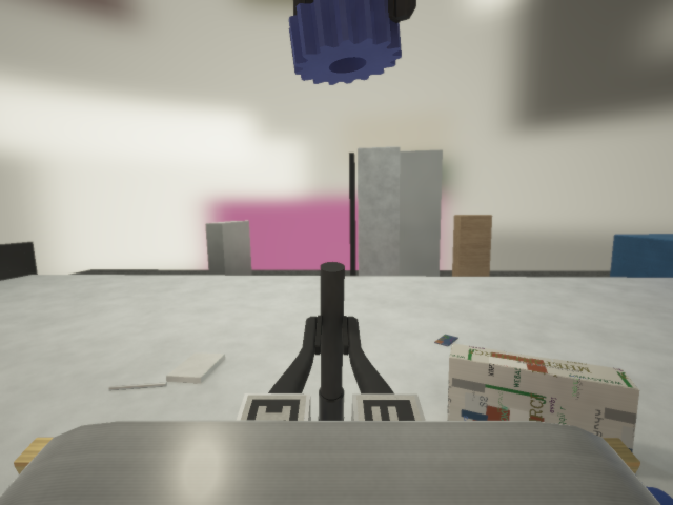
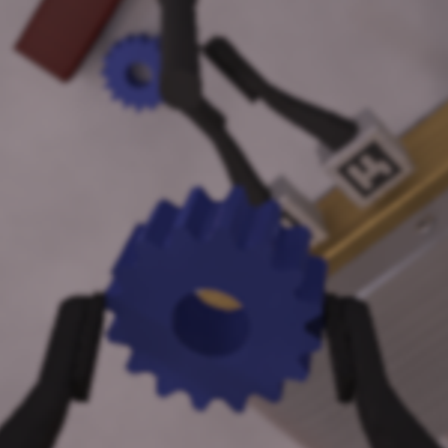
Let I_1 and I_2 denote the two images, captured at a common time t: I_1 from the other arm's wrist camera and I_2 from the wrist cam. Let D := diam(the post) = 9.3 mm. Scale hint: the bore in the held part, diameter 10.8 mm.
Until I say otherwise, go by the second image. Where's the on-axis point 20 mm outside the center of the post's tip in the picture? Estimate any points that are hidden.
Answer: (182, 135)

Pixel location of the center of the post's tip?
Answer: (180, 91)

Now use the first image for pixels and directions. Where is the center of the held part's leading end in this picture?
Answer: (347, 65)

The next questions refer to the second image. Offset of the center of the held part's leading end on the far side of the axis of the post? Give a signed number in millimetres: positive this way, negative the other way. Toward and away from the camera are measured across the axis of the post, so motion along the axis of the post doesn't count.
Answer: +0.7

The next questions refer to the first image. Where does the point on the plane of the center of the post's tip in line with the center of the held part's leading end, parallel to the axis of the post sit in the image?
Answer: (343, 271)

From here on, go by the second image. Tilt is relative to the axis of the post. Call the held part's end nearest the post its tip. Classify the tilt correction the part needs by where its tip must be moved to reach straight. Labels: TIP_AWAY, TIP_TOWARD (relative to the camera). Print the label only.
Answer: TIP_TOWARD

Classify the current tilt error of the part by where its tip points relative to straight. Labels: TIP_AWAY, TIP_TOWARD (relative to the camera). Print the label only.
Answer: TIP_AWAY

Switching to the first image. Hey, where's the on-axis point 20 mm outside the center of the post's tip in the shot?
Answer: (332, 214)

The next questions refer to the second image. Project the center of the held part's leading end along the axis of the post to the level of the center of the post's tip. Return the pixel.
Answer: (207, 92)

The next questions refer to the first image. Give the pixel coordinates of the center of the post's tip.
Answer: (332, 266)

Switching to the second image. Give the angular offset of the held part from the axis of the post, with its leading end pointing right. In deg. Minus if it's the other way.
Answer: +13

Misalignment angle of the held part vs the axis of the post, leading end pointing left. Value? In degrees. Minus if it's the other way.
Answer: -13

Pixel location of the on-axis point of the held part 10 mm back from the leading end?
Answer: (212, 317)

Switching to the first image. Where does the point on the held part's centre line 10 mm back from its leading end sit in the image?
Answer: (343, 26)

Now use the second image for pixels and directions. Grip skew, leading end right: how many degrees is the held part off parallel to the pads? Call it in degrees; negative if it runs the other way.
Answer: +10

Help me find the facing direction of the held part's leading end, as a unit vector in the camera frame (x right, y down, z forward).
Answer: [0.15, -0.41, 0.90]

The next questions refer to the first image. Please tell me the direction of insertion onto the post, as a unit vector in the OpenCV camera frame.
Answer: [-0.01, 0.93, 0.37]

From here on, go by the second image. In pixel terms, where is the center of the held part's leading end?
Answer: (225, 277)

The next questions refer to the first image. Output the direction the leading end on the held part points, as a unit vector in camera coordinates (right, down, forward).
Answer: [0.12, 0.98, 0.18]

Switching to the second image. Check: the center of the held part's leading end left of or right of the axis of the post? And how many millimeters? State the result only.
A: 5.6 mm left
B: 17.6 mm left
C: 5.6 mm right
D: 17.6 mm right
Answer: C

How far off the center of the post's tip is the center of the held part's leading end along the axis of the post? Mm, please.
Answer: 64.5 mm
